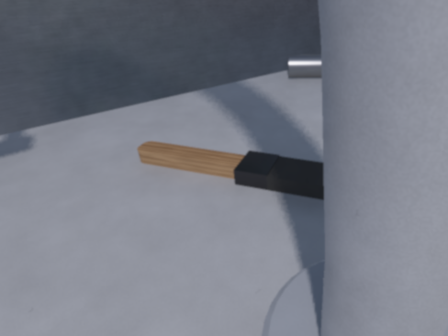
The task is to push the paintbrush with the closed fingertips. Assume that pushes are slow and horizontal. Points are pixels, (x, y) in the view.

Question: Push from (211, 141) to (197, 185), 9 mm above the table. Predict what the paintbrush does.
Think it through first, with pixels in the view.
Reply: In the view, it goes mostly down.
The center of mass is at (240, 166).
The push's line passes left of the center of mass.
Pushing down, left of the center of mass, turns it counterclockwise.
Answer: It slides, and turns counterclockwise by about 35° (seen from above).
